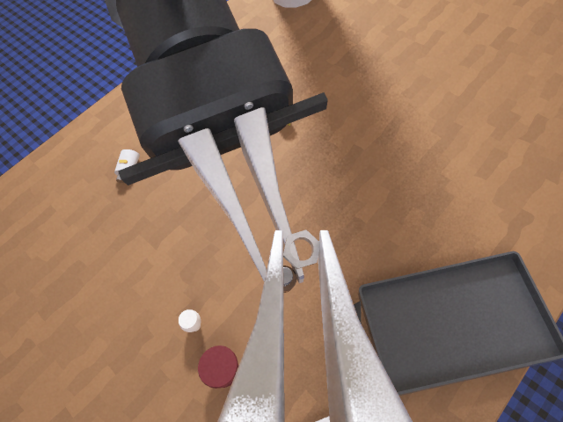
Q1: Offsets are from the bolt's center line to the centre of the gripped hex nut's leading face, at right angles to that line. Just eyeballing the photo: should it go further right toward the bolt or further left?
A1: It should go further left.

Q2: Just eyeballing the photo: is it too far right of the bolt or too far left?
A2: It's too far right.

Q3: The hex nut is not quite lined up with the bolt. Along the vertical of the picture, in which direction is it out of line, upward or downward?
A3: Upward

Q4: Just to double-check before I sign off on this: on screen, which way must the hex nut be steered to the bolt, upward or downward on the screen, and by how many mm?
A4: Downward, 8.1 mm
